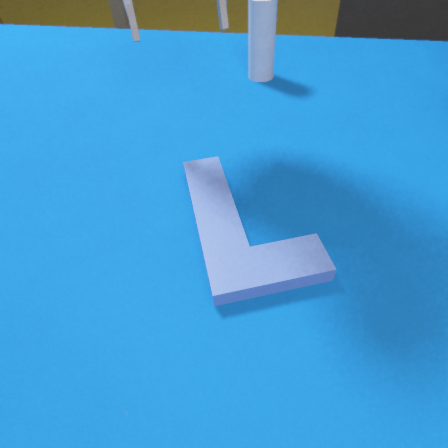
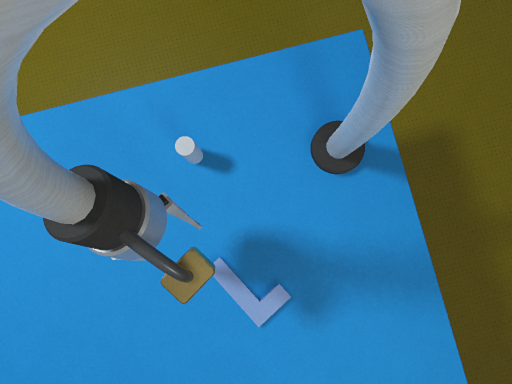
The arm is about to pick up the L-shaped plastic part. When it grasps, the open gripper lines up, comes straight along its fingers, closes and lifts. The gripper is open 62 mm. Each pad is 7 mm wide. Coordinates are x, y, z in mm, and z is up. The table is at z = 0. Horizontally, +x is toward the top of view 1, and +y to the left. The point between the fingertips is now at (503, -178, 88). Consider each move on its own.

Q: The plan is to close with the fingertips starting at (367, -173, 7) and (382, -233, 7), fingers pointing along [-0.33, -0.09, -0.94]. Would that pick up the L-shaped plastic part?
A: Yes.

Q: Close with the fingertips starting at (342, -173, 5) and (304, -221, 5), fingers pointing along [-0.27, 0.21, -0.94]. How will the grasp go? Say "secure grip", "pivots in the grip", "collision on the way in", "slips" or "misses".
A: slips

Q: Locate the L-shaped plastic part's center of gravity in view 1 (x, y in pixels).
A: (233, 228)

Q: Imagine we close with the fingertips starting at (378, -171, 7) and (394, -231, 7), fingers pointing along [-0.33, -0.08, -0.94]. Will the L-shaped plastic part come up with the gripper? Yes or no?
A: Yes

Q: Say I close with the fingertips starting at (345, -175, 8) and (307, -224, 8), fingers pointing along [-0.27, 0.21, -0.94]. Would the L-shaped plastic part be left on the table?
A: Yes

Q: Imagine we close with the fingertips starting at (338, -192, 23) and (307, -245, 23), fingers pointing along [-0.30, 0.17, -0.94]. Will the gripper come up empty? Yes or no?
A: Yes

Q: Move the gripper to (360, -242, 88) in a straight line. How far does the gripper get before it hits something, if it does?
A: All the way

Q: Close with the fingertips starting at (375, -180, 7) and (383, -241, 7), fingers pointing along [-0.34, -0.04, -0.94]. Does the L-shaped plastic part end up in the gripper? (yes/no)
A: yes

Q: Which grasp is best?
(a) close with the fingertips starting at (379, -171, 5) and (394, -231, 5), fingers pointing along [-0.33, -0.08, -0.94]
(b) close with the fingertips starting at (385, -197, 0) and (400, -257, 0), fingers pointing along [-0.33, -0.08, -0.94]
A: (a)

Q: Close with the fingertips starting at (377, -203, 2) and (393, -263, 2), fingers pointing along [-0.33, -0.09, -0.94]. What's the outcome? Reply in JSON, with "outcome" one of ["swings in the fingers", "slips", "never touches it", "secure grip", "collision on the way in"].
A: {"outcome": "collision on the way in"}

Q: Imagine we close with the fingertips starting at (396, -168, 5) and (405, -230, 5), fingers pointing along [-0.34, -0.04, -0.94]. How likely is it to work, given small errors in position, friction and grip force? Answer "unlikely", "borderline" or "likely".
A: likely

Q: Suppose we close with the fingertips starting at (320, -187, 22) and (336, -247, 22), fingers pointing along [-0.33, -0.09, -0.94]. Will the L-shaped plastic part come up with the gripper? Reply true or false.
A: false
